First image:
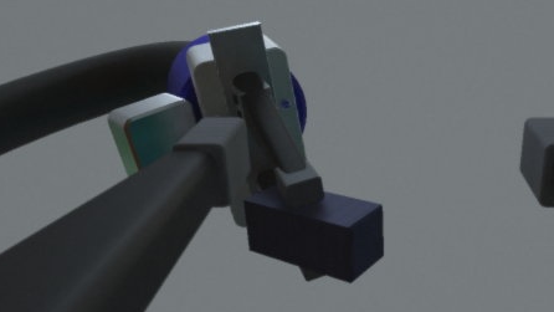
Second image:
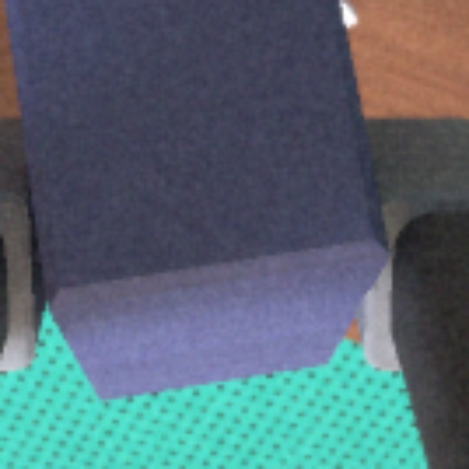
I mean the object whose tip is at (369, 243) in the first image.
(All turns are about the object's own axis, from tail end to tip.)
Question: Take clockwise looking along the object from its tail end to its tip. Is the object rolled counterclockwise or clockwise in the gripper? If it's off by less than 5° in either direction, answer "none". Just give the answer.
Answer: Counterclockwise
